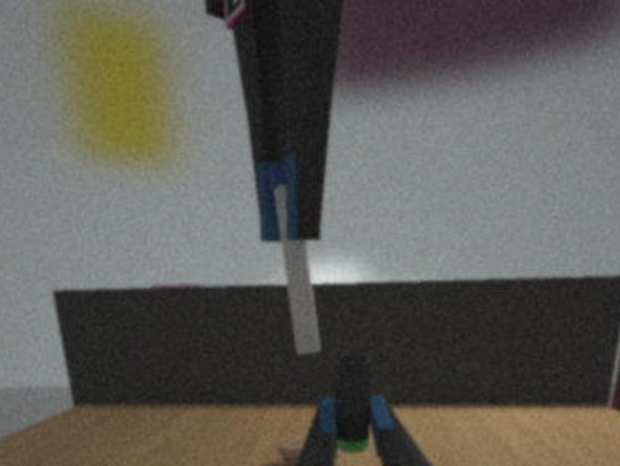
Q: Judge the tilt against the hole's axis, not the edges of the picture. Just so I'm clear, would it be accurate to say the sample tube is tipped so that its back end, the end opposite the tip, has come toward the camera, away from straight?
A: No
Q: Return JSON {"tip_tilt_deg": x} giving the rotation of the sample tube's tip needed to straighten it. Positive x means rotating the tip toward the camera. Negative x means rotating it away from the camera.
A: {"tip_tilt_deg": -6.7}
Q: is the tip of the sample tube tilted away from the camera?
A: no
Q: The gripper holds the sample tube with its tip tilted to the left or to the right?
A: The tip is tilted to the right.
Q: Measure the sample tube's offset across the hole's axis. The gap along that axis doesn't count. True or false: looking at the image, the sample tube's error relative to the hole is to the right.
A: False
